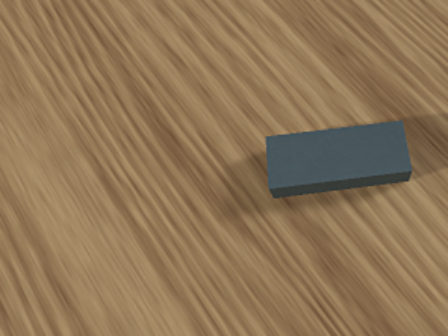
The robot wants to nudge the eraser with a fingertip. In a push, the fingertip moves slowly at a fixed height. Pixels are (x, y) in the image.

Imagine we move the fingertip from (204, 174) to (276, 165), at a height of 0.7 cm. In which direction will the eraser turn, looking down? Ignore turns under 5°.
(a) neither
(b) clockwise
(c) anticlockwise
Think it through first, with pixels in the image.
In the image, it goes mostly right.
The center of mass is at (338, 159).
The push's line passes through the center of mass.
Pushing right, through the center of mass, slides it with almost no turn.
Answer: a
